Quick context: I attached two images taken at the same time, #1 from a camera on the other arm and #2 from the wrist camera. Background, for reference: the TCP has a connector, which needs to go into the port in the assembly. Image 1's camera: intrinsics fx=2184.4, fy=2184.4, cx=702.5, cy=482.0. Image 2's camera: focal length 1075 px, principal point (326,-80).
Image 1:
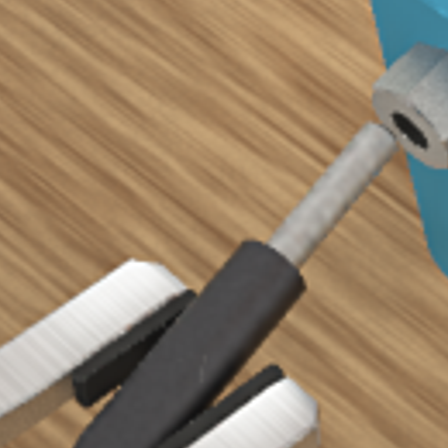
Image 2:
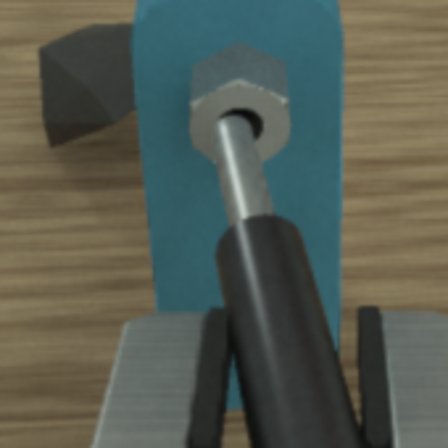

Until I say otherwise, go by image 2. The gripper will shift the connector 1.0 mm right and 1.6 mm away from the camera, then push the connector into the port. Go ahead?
Not yet. Swing the connector's back end 8° left and 5° away from the camera, pivoting on its leading end. Then make that move, and slide it straight in.
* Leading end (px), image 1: (383,133)
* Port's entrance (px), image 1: (410,130)
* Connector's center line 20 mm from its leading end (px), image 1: (260,282)
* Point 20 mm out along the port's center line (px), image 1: (268,271)
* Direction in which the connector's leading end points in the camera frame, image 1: [0.51, -0.75, 0.42]
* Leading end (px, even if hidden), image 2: (230,130)
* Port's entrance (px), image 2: (240,126)
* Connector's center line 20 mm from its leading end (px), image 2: (263,267)
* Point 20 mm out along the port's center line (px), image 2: (240,277)
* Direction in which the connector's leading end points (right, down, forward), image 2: [-0.21, -0.37, 0.90]
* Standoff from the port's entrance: 2.6 mm
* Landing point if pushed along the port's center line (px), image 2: (230,114)
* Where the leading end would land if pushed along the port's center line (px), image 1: (401,116)
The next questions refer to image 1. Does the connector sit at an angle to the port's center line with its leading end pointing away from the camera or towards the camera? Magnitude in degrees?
8° away
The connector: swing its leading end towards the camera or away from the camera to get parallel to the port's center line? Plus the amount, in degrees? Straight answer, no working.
8° towards
